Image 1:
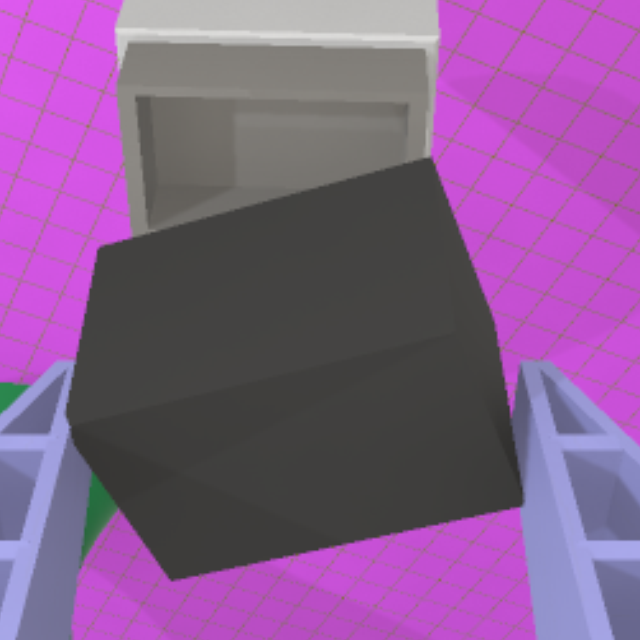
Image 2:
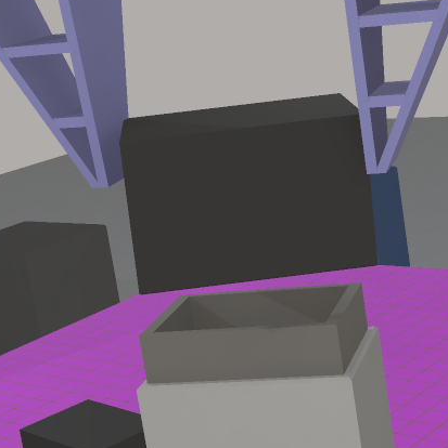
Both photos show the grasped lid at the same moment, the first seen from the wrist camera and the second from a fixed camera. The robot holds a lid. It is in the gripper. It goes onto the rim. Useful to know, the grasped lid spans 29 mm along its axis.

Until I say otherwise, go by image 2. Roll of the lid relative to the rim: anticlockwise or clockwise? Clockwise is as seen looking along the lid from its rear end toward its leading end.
Anticlockwise
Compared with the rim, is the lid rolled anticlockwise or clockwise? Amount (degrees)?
Anticlockwise, 20 deg
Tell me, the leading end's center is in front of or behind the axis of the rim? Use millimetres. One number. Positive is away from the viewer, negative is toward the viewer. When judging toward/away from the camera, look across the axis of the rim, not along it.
-10
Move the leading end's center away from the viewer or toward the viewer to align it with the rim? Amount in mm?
Away, 10 mm
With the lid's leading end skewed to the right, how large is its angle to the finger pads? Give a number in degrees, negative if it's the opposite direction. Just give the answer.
0
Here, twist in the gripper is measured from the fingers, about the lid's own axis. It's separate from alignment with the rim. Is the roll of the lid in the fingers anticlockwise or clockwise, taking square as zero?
Anticlockwise
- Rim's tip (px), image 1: (272, 168)
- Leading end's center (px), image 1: (301, 283)
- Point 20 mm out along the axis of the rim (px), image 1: (262, 274)
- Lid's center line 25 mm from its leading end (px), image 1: (300, 441)
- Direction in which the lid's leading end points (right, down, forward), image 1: [0.00, -0.56, 0.83]
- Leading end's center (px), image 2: (252, 259)
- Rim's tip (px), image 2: (252, 308)
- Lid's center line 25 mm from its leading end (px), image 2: (238, 134)
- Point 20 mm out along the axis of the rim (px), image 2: (237, 214)
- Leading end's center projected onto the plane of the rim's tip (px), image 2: (262, 321)
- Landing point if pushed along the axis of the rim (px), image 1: (305, 218)
